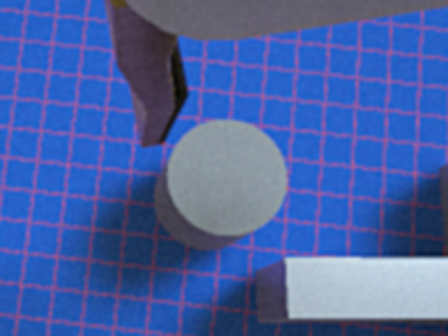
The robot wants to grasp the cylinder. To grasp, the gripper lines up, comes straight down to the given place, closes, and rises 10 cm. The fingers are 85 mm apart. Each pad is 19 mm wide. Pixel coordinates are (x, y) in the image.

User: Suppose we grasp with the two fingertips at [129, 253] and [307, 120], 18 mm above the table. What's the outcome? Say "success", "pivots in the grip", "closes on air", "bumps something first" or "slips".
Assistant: success
